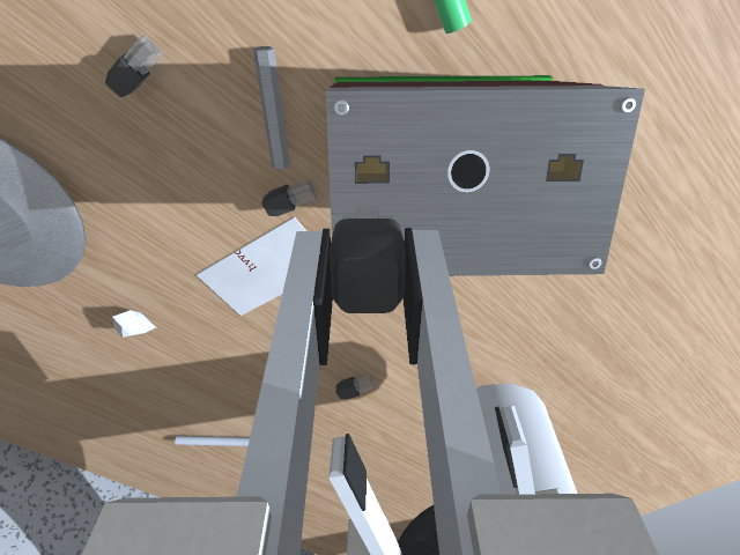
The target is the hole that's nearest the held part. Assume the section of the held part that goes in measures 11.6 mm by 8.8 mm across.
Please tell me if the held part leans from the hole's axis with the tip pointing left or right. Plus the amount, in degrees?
0 degrees

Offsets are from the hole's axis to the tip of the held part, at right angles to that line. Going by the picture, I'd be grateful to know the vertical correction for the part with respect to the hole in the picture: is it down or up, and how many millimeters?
Down, 2 mm

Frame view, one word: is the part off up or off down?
up

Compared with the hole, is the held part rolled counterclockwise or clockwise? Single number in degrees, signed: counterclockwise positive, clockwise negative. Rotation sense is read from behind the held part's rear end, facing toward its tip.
0

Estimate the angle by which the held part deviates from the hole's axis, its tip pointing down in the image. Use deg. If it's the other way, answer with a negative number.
0

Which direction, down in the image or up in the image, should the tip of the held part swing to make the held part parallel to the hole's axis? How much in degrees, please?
0 degrees

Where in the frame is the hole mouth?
(372, 172)

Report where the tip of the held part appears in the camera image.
(367, 228)

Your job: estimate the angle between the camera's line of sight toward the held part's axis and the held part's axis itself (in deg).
18

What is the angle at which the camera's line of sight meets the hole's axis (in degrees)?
12

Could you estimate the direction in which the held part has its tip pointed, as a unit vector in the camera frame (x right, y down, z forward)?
[-0.01, -0.41, 0.91]

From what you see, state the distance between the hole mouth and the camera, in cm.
18.3 cm

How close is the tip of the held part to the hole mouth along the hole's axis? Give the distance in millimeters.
Hard to tell when looking along the axis: roughly 59 to 79 mm. A look from the side would settle it.

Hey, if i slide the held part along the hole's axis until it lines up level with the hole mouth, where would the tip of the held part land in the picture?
(365, 167)

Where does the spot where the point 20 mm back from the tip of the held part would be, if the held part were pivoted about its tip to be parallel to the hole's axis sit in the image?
(368, 259)
